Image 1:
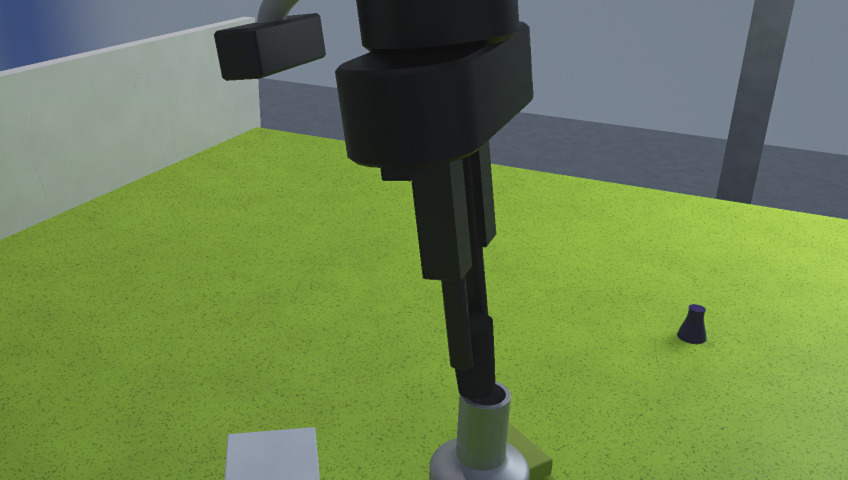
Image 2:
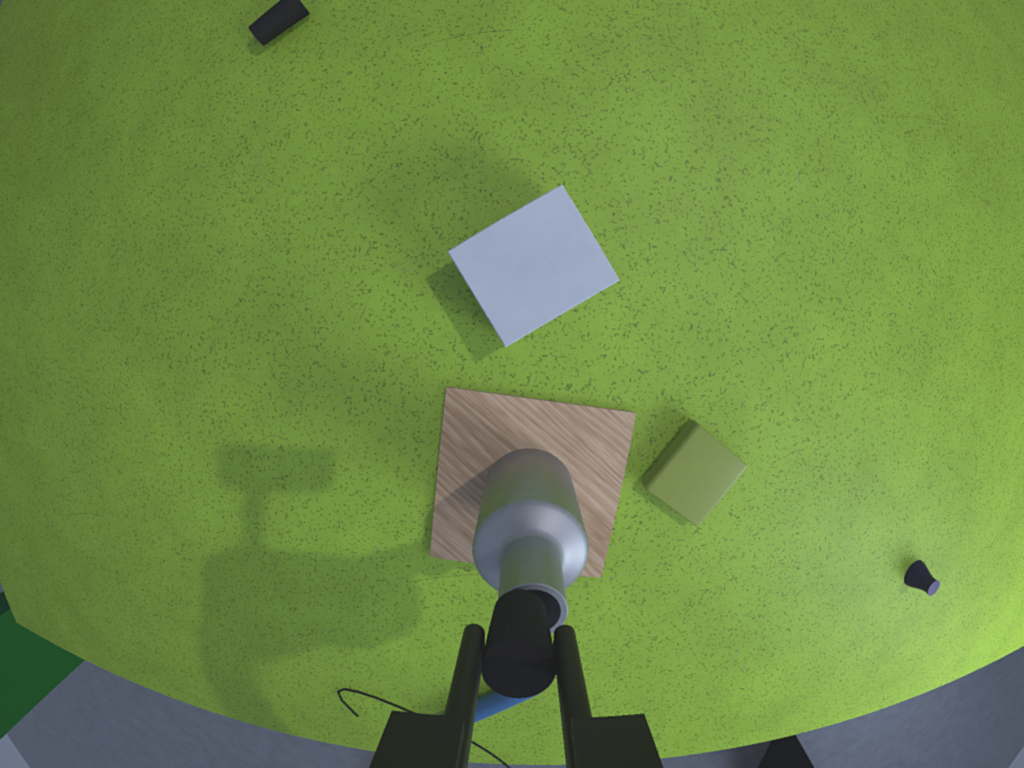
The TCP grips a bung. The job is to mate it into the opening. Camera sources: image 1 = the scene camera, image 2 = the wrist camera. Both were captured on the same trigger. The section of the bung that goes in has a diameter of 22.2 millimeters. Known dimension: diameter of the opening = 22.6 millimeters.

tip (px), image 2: [519, 612]
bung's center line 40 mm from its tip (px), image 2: [518, 669]
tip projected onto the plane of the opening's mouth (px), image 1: [476, 396]
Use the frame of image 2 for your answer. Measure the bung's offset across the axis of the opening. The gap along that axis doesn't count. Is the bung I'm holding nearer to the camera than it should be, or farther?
It's nearer than it should be.
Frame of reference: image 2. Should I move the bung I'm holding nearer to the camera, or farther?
I should move it farther.
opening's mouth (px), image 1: [485, 393]
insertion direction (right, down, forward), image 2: [0.02, -0.16, 0.99]
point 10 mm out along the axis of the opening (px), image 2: [532, 627]
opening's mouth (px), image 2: [532, 612]
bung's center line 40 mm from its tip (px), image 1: [470, 323]
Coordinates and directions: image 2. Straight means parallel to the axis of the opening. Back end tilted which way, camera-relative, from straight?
Toward the camera.
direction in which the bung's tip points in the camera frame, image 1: [0.11, 0.93, 0.36]
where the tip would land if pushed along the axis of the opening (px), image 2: [519, 605]
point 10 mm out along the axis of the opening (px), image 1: [486, 377]
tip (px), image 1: [476, 389]
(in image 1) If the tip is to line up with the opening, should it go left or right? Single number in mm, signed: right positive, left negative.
5
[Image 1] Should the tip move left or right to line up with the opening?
right
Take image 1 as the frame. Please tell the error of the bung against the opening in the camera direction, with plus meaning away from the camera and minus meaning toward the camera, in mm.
-4 mm
